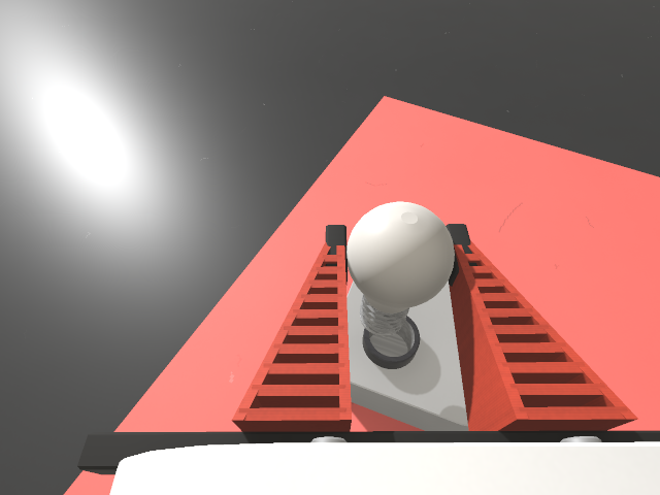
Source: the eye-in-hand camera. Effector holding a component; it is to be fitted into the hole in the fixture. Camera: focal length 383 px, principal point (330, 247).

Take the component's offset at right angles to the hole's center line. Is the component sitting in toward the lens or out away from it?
in
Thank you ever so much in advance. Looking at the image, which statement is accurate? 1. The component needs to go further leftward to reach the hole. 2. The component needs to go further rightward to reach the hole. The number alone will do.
2
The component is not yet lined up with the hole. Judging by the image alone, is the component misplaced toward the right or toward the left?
Toward the left
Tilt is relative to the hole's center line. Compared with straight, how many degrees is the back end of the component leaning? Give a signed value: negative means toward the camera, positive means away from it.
+5°
